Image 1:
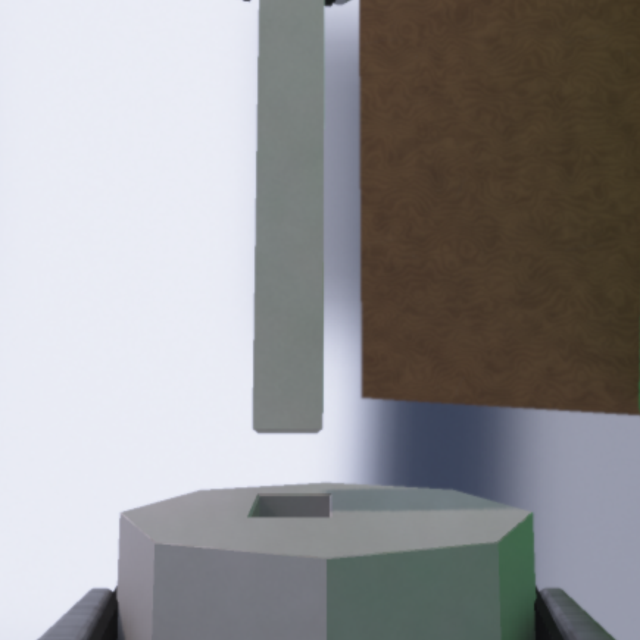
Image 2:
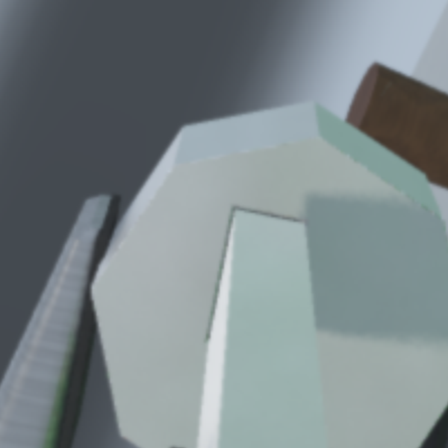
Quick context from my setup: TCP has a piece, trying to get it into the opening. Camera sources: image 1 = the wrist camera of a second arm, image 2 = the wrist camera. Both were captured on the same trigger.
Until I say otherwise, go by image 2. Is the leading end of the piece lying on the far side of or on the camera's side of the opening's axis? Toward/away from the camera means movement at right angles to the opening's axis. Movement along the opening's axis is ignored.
Camera's side

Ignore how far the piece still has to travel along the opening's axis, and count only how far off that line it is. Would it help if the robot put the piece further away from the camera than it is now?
Yes
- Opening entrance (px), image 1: (292, 504)
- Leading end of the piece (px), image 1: (289, 428)
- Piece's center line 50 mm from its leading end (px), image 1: (292, 94)
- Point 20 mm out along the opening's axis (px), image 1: (293, 359)
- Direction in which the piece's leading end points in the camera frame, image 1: [0.00, 0.98, -0.18]
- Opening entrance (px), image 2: (256, 281)
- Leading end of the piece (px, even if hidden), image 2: (256, 282)
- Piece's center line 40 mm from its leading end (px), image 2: (254, 399)
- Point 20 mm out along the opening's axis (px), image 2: (255, 331)
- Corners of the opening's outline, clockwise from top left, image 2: (234, 207), (305, 221), (279, 355), (207, 340)
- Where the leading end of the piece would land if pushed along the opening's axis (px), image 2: (257, 259)
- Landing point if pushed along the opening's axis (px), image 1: (289, 501)

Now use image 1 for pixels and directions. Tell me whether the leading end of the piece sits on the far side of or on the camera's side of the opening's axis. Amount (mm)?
Far side, 3.1 mm

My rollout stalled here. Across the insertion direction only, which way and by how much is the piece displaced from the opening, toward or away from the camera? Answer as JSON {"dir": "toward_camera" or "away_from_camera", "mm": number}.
{"dir": "away_from_camera", "mm": 3.1}
